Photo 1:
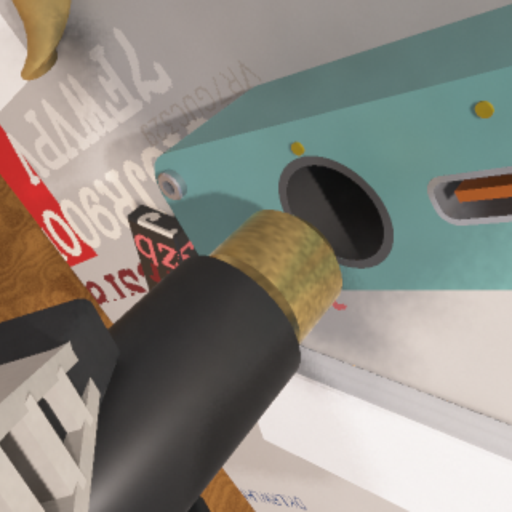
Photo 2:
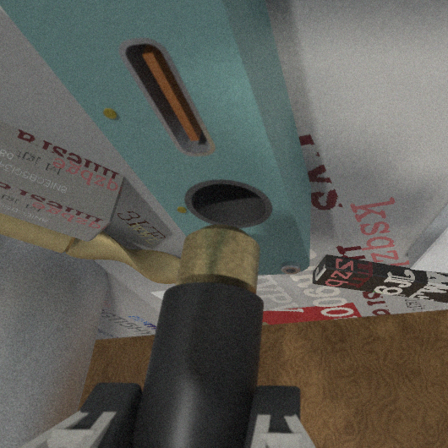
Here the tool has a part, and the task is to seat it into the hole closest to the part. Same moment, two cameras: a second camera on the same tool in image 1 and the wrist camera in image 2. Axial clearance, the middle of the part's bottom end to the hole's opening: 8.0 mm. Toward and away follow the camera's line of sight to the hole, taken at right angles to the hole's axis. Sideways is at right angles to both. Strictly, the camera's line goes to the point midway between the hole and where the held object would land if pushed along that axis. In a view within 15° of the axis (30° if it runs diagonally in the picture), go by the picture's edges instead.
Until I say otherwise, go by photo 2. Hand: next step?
It's lined up and straight, so push it straight in.
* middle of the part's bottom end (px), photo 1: (301, 248)
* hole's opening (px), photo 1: (333, 213)
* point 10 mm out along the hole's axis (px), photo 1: (293, 257)
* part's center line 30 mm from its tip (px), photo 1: (138, 423)
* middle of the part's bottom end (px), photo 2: (224, 237)
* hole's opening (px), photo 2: (229, 205)
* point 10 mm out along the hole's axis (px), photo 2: (223, 246)
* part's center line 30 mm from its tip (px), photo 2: (201, 391)
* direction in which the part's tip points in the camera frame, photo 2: [0.02, -0.85, 0.53]
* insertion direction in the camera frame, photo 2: [0.01, -0.85, 0.53]
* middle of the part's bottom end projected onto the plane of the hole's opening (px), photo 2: (228, 205)
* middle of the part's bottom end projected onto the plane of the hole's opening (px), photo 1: (333, 213)
